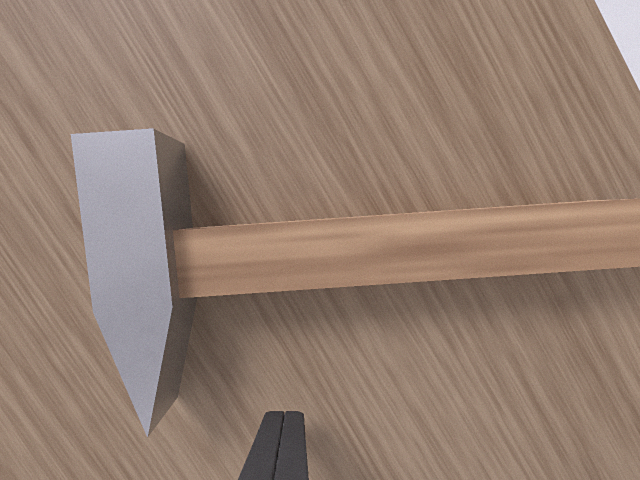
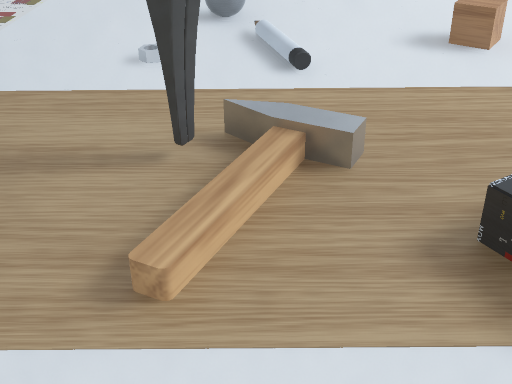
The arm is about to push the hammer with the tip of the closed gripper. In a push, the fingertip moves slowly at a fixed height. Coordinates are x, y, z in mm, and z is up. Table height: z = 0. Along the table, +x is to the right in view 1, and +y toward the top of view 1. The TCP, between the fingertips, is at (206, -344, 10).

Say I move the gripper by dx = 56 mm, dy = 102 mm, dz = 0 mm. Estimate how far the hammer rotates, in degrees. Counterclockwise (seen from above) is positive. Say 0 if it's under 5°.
30
